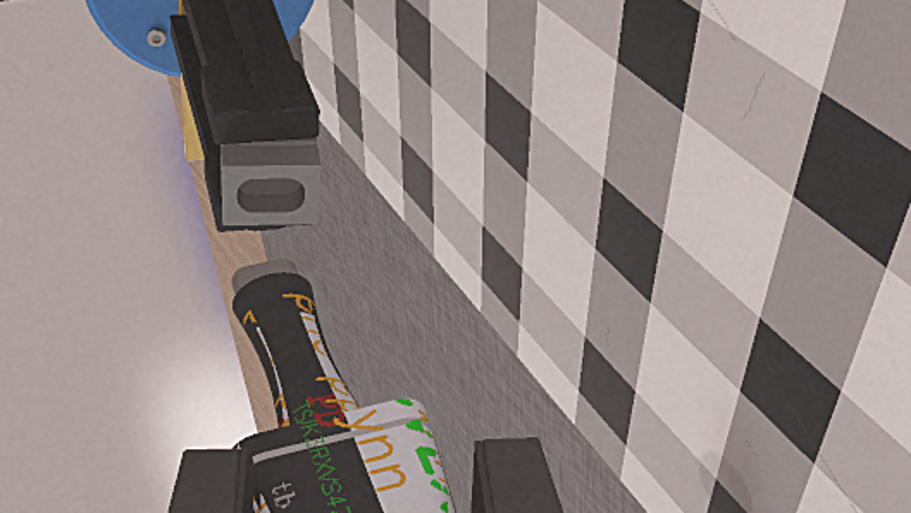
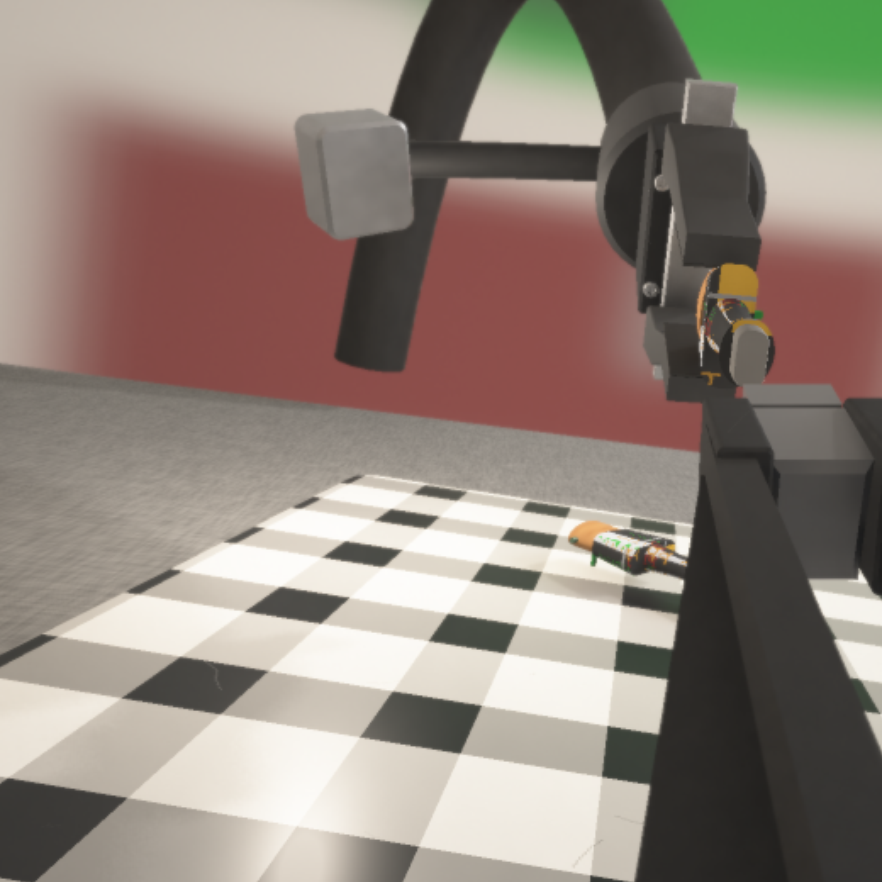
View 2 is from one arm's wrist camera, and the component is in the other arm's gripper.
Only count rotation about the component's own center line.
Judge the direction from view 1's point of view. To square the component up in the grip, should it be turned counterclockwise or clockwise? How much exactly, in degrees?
0°

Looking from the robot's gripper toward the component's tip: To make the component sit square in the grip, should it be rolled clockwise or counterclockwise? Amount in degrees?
0°
